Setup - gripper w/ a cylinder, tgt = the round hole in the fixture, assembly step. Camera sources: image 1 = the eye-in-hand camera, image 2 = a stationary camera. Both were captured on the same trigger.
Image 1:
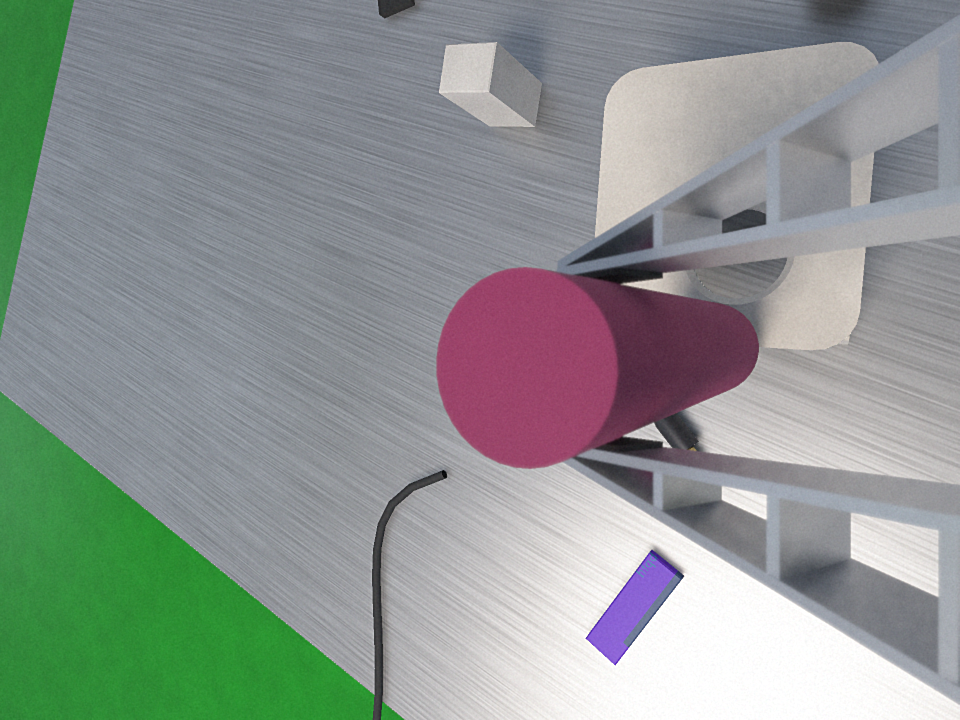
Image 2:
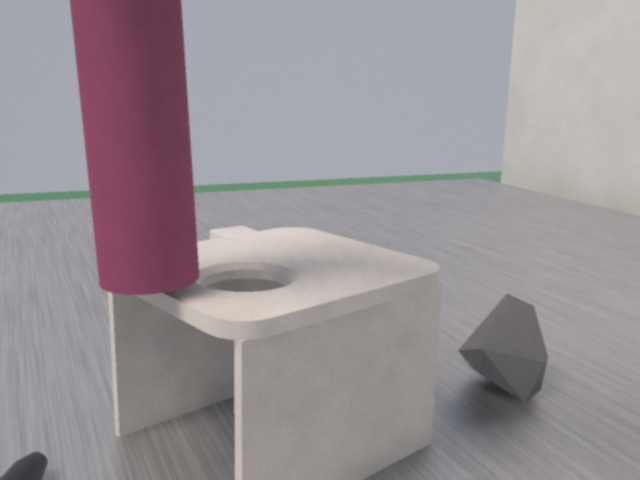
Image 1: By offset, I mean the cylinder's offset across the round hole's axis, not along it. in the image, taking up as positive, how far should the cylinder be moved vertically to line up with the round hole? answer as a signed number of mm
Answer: +29 mm
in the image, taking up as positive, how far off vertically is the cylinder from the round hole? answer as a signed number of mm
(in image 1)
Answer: -29 mm
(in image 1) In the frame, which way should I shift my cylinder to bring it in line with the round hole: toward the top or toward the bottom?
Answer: top
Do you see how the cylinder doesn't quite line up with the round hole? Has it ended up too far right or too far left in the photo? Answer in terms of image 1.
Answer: It's ended up too far left.
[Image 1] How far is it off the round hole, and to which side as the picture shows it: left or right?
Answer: 7 mm to the left
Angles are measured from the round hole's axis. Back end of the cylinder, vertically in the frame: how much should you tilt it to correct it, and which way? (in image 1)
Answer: 2°, up
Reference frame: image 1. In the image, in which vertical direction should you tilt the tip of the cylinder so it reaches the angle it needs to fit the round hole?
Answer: Down
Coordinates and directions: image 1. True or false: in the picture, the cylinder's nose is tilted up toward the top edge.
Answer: True
